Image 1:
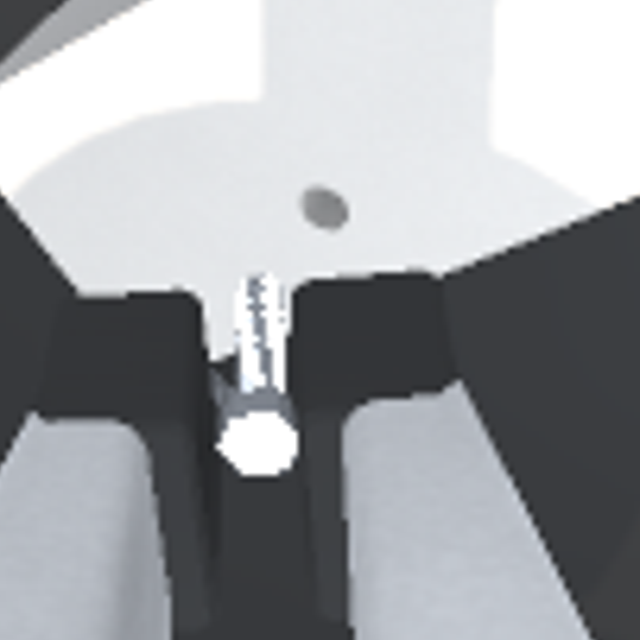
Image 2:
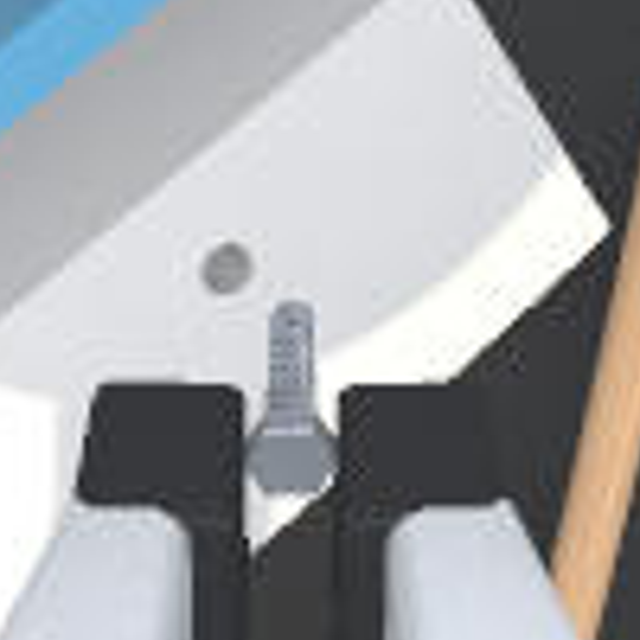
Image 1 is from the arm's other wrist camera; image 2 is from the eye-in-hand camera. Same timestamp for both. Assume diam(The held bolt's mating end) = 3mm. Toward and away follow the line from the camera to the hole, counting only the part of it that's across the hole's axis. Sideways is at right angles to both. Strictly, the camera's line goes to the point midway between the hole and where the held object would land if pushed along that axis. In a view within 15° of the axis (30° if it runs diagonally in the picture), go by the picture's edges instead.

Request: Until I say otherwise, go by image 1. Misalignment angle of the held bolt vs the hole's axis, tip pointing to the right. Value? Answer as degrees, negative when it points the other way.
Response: -17
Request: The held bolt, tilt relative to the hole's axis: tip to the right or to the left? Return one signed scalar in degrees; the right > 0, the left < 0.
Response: -17
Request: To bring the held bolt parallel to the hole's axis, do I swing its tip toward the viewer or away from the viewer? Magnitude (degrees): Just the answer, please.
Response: 21° toward
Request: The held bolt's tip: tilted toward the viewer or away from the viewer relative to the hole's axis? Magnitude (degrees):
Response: 21° away
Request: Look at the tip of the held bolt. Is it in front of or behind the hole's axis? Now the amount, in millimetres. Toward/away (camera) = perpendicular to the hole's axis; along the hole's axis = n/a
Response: 0.3 mm in front
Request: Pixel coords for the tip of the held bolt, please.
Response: (261, 293)
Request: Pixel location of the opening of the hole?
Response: (324, 208)
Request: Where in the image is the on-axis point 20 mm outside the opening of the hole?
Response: (199, 383)
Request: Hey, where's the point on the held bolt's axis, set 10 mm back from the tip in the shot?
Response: (260, 372)
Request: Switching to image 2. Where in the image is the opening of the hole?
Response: (227, 270)
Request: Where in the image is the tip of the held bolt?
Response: (292, 319)
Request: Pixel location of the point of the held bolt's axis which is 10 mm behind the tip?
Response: (291, 395)
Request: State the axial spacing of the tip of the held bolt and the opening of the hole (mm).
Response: 10.6
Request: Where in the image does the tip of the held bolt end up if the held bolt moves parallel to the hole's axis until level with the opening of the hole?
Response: (227, 274)
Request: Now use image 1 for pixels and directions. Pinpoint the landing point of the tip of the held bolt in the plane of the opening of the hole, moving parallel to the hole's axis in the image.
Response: (323, 205)
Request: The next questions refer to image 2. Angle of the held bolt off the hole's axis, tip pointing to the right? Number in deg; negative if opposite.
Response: 25
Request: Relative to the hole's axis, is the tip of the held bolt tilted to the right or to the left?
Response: right
